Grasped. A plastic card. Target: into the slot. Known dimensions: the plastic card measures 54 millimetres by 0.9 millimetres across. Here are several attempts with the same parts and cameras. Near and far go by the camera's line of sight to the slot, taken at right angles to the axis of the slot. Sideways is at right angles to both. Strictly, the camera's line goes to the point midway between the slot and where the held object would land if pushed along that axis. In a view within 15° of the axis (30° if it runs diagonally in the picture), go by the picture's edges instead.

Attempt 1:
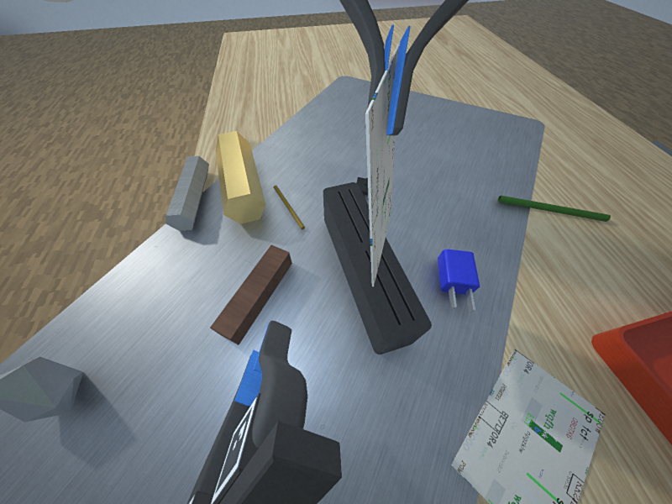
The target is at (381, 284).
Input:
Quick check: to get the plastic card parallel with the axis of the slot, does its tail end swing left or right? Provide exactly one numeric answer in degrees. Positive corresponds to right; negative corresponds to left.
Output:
10
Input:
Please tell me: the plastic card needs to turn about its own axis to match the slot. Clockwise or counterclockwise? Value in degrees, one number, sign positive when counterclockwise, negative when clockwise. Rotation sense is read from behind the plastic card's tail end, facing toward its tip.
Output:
34
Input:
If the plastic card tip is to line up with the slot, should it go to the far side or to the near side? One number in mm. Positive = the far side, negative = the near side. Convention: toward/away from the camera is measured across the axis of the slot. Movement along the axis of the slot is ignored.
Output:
-10
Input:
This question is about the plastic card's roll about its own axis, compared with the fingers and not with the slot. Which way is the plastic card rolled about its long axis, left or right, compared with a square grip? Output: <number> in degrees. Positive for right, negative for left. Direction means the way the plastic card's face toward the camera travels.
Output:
-13

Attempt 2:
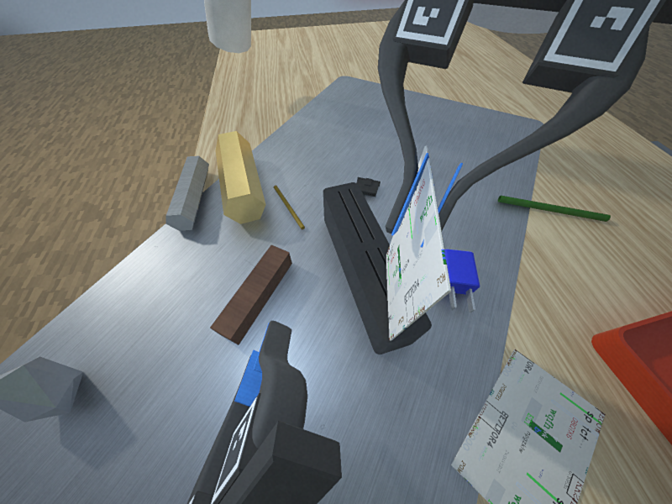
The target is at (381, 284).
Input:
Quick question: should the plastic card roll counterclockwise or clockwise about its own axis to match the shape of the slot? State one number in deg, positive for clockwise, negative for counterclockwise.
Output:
-21
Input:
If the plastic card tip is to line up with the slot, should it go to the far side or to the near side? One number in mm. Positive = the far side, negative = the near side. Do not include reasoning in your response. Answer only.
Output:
6
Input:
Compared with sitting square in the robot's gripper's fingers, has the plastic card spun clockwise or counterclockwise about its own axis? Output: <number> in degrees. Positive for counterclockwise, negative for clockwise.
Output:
25

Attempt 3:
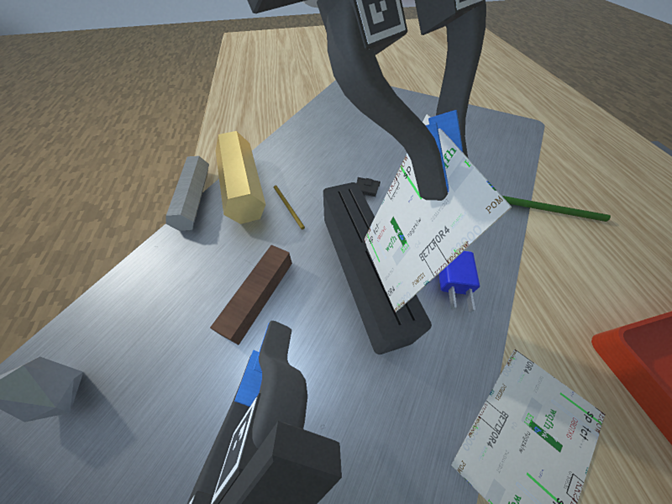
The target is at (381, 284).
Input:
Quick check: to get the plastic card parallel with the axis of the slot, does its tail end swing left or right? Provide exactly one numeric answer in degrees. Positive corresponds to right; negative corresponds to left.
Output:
-10
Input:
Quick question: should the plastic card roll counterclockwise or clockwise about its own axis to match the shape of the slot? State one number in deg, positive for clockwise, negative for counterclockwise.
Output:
-1
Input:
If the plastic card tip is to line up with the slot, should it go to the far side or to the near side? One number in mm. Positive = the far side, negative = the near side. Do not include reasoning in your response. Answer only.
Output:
-5
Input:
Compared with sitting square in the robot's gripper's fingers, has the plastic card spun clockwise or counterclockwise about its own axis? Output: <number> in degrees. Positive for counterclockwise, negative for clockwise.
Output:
-26

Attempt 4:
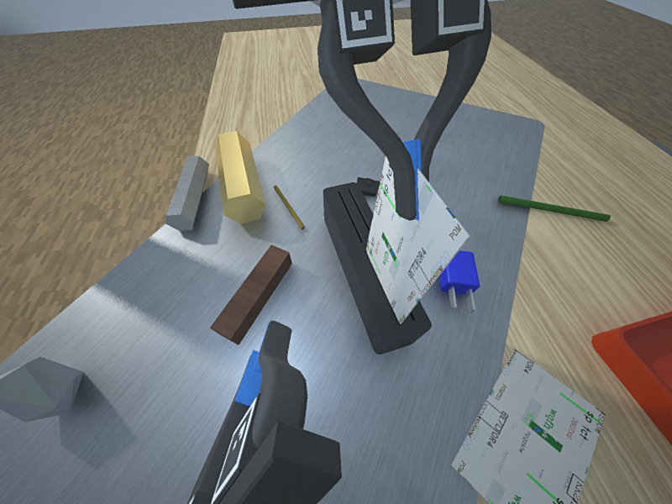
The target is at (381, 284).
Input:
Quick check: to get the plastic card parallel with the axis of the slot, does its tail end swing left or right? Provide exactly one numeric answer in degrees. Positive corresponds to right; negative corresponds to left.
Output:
0
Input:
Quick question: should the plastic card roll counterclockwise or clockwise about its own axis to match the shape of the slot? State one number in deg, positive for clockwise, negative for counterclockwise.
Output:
0
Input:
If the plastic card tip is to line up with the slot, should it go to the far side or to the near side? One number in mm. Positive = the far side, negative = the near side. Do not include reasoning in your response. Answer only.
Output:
0
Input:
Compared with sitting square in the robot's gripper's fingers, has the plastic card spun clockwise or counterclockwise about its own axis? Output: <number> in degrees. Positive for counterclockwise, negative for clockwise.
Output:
0

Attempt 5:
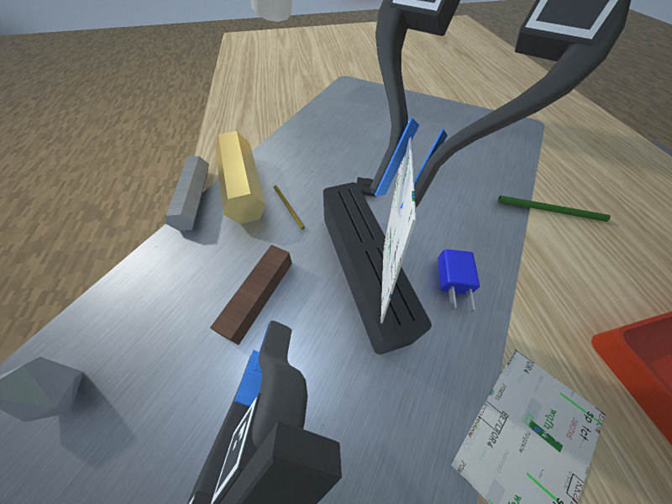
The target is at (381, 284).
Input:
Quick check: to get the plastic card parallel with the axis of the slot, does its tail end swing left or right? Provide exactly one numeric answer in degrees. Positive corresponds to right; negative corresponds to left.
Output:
4
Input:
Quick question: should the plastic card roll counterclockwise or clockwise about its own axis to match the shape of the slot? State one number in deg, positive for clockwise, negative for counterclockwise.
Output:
-26
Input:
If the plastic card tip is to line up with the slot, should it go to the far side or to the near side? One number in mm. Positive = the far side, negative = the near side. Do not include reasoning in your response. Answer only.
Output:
0
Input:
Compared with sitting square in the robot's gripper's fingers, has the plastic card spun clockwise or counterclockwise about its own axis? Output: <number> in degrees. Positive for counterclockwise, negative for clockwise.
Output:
30
